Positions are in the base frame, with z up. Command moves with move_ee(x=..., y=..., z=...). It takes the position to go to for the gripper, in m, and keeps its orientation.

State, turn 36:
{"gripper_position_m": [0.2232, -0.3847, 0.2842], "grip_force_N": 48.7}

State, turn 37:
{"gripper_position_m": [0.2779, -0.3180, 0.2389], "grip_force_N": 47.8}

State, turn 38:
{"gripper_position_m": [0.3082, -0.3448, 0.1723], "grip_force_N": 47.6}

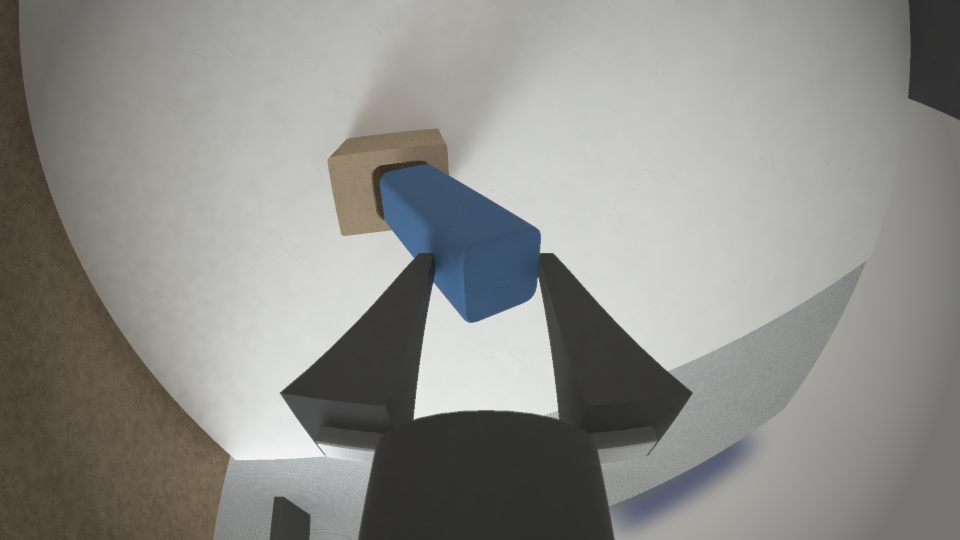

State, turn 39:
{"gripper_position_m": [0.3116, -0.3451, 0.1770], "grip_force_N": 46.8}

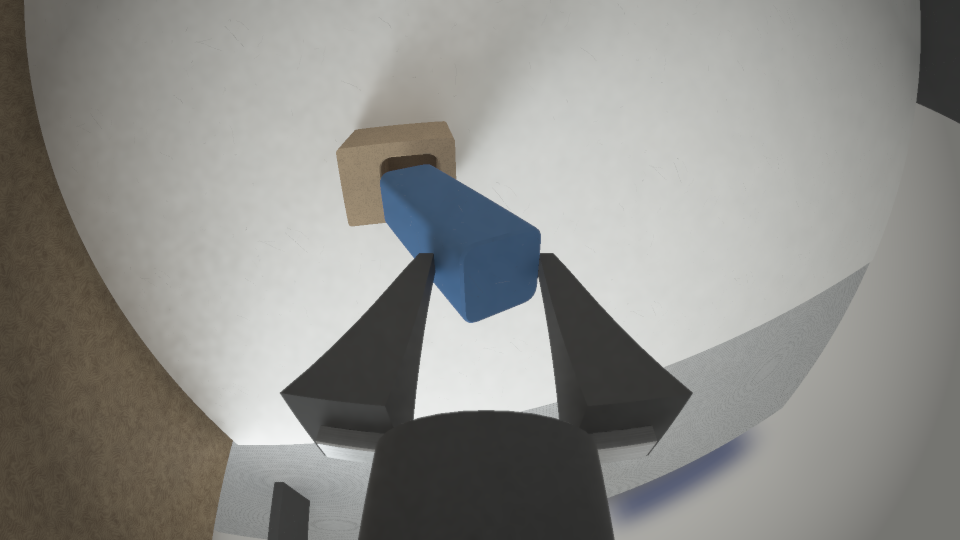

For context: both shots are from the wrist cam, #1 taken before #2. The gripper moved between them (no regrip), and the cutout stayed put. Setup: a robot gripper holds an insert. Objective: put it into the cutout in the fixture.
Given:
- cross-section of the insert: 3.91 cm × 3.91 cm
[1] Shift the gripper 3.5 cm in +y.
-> move_ee(x=0.3116, y=-0.3101, z=0.1770)
